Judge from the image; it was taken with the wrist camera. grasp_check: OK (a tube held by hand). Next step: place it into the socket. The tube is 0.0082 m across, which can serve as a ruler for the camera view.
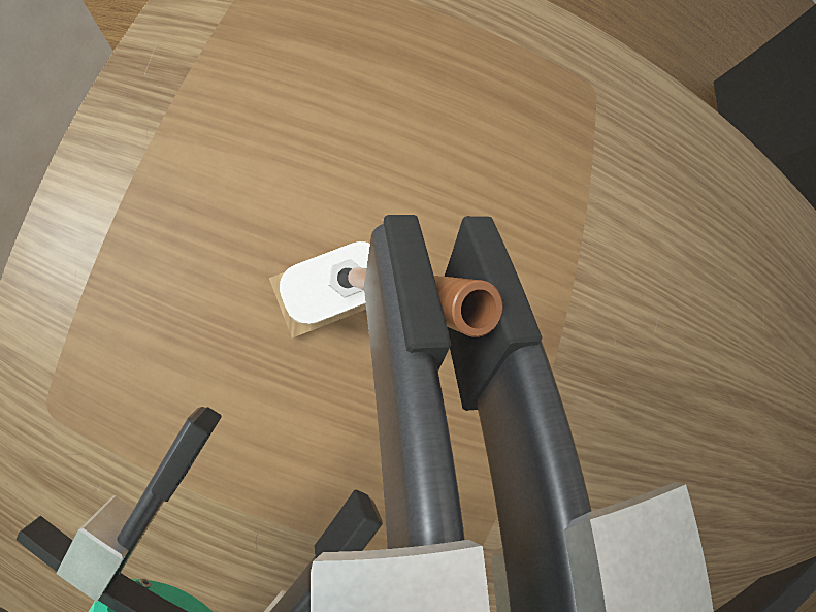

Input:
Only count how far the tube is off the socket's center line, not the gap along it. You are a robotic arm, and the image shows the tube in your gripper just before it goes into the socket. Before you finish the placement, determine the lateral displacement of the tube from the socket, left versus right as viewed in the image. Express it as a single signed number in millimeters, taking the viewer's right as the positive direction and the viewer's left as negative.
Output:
+1.0 mm
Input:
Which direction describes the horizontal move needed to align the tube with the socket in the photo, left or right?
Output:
Left
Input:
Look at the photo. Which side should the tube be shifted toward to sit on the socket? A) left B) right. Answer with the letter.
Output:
A
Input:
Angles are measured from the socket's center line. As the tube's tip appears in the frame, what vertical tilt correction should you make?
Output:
Tip tilted down
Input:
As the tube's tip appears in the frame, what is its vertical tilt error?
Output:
Tip tilted up
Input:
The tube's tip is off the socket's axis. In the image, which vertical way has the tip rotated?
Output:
Up
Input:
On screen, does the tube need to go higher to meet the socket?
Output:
Yes
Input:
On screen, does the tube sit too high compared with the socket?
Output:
No
